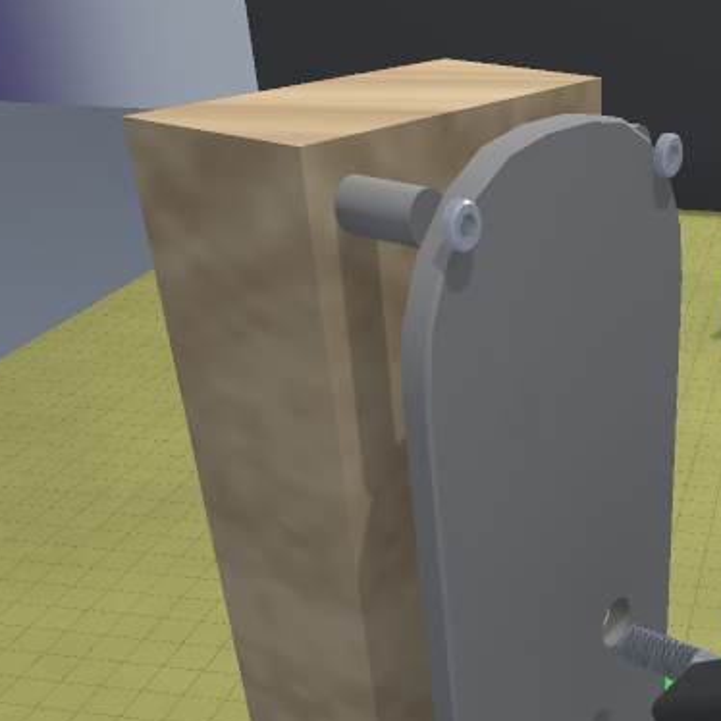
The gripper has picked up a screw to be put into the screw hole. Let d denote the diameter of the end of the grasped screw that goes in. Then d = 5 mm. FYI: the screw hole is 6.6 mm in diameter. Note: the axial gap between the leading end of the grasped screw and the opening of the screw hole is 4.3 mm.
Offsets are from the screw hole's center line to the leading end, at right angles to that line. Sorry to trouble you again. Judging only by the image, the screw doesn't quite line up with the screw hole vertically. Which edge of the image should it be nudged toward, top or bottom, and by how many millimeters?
Top, 1.8 mm
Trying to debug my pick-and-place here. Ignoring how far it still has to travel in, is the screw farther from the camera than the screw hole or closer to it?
Closer
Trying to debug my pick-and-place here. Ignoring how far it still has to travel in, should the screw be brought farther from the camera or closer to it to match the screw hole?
Farther
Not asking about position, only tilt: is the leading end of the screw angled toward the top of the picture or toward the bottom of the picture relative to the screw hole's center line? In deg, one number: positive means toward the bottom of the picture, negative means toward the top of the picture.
-2
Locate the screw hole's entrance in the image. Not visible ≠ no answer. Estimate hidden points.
(616, 622)
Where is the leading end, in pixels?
(628, 641)
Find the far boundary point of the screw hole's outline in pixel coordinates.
(626, 626)
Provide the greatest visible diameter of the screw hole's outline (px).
51 px
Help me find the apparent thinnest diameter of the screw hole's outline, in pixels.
23 px
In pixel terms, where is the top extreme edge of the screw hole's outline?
(624, 597)
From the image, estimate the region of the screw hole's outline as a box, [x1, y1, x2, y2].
[602, 597, 629, 646]
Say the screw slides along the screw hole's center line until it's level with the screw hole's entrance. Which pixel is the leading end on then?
(599, 631)
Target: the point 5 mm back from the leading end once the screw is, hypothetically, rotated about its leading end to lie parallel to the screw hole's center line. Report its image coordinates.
(664, 653)
